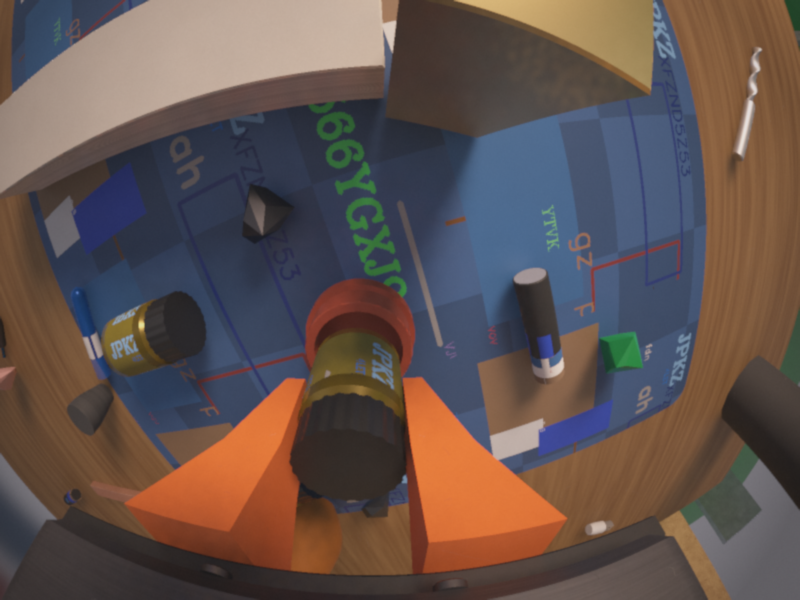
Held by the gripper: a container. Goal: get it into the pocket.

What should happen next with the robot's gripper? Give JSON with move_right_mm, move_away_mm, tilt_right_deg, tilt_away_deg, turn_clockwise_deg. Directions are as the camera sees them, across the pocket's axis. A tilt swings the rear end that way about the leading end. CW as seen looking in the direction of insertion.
{"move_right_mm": -0.1, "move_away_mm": -0.6, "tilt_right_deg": 0, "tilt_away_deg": 0, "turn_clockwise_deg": 0}
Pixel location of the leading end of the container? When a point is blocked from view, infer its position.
(357, 362)
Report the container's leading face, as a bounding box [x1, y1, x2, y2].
[322, 330, 393, 390]
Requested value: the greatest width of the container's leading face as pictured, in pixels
71
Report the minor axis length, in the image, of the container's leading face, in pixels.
59
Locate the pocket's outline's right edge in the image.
(402, 357)
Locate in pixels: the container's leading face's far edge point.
(354, 390)
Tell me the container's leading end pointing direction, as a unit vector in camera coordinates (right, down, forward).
[-0.02, -0.39, 0.92]
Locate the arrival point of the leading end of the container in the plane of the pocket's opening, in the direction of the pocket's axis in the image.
(358, 354)
